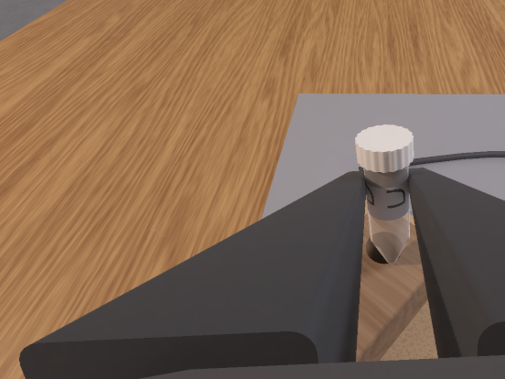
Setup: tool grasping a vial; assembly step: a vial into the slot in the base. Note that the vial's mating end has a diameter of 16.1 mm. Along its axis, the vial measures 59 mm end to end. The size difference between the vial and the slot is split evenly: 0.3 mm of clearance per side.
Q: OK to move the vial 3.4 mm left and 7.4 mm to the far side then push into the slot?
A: Not yet. Swing the vial's top 4° right and 12° to the near side, pivoting on its tip. Then make that move, and guide it straight in.
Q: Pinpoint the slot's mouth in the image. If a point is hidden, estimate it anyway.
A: [384, 247]
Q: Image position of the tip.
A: [391, 260]
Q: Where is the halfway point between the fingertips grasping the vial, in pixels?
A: [386, 178]
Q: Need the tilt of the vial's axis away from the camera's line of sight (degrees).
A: 43°
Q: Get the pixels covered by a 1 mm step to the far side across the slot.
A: 1.9
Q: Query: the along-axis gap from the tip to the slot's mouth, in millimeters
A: 1.5 mm
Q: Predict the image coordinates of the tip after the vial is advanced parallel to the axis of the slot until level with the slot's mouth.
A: [391, 262]
